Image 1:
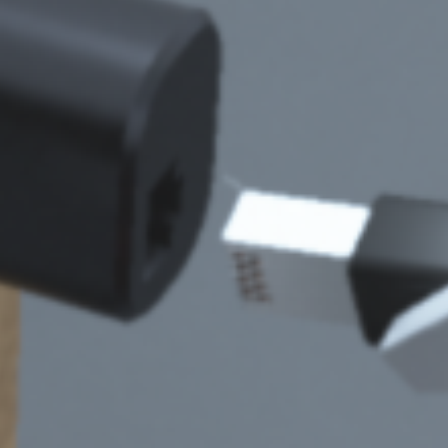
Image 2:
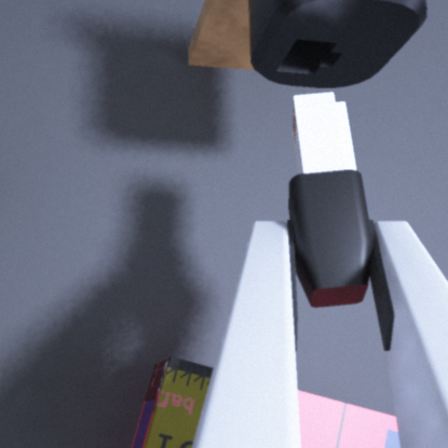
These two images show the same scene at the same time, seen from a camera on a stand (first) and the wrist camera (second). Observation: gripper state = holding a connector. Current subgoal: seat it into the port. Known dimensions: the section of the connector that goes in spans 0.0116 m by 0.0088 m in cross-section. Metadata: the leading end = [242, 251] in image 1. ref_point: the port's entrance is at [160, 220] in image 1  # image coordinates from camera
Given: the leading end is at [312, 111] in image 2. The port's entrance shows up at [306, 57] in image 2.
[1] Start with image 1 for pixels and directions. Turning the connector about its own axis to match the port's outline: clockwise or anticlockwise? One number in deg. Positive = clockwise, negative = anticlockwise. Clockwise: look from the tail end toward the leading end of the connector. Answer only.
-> 15

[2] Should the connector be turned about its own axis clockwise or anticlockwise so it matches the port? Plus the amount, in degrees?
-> 15° clockwise

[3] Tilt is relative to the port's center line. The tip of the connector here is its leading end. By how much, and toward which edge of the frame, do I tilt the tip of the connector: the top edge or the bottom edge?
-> 8° toward the top edge

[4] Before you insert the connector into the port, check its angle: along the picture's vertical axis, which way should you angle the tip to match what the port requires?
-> Up

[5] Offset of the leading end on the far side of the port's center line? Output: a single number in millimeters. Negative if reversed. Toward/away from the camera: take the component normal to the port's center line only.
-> 1.9

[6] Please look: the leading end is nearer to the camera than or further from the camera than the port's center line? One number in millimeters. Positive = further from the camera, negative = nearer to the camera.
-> 1.9

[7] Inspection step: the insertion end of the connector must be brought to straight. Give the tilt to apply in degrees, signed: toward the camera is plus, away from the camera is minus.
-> 5°

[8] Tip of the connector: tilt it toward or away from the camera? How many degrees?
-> Toward, 5°

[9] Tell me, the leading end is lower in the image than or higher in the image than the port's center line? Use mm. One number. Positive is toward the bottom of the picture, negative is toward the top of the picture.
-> 0.6
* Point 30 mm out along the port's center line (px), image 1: [417, 298]
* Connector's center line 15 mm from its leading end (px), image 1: [371, 269]
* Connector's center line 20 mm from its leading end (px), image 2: [327, 216]
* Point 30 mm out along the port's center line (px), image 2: [315, 224]
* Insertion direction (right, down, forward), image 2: [-0.04, -0.97, 0.25]
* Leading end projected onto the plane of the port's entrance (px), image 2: [309, 62]
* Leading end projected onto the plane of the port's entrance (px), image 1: [163, 227]
